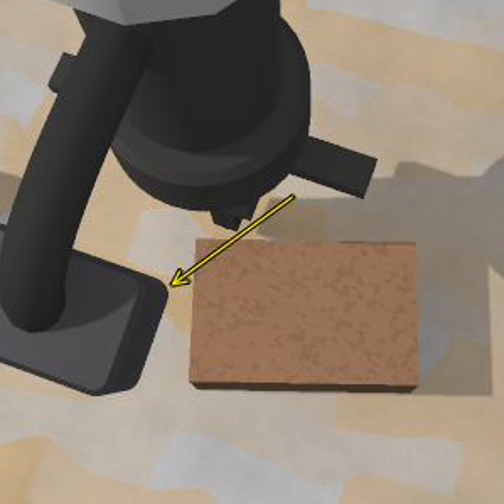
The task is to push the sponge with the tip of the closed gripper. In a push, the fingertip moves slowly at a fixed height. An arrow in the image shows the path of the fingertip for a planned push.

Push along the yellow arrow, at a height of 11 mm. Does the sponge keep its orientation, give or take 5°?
No
